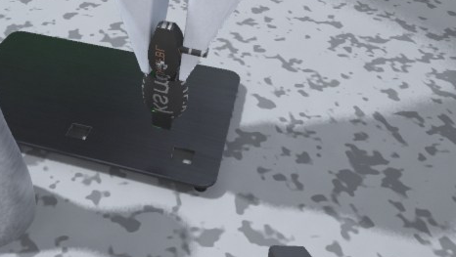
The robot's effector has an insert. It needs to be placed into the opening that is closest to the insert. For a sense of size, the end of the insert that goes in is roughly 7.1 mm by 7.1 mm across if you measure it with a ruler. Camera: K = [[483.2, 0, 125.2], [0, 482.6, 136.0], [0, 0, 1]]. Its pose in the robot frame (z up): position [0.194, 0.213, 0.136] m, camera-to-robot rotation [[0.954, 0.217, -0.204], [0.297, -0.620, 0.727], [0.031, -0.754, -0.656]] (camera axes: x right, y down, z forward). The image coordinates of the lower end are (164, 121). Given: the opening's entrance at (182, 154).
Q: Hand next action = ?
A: Tilt the insert's back end 2.1° right and 16.2° to the far side, pivoting on its lower end. Roll it 2.1° counterclockwise, as seen from its back end. Shift the insert 8.7 mm right and 0.9 mm to the near side. Then guide it straight in.

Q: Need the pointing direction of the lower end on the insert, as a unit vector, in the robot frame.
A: [0.00, 0.28, -0.96]

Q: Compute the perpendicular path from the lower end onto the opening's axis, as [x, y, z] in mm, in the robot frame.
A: [8.7, 0.4, 0.0]

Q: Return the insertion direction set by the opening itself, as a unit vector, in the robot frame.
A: [0.00, 0.00, -1.00]

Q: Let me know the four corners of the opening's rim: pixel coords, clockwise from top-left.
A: (174, 146), (194, 150), (190, 164), (170, 159)

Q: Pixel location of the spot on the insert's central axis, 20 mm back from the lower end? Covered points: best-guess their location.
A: (165, 87)

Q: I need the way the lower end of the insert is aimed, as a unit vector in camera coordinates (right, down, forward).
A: [0.05, 0.55, 0.83]

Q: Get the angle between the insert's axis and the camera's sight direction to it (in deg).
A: 35.1

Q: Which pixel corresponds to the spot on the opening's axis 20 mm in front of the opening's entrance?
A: (188, 114)

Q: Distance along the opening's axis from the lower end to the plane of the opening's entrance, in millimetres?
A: 14.9 mm

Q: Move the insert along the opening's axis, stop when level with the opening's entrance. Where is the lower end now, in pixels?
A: (160, 150)

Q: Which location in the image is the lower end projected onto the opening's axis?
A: (186, 125)
